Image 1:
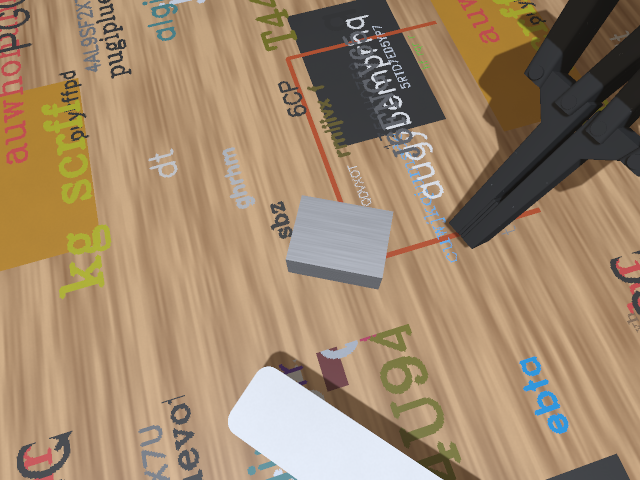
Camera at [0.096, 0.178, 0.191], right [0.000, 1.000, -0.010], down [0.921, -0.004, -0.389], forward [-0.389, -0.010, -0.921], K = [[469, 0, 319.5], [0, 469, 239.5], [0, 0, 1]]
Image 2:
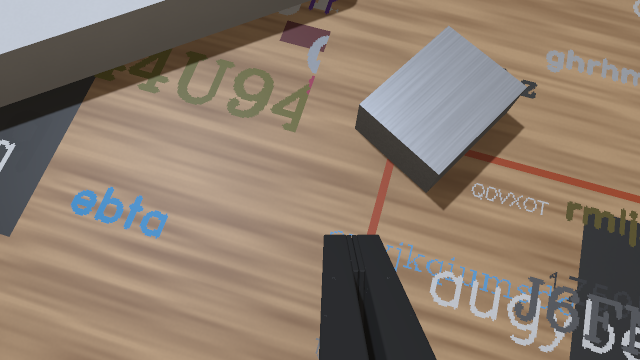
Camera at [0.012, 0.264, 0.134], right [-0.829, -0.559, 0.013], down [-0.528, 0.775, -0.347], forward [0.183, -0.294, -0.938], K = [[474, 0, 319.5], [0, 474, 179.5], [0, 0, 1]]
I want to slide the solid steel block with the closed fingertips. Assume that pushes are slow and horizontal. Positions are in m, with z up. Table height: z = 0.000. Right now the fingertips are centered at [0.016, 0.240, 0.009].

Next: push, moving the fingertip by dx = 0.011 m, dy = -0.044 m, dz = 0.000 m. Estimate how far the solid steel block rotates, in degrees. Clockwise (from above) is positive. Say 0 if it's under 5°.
15
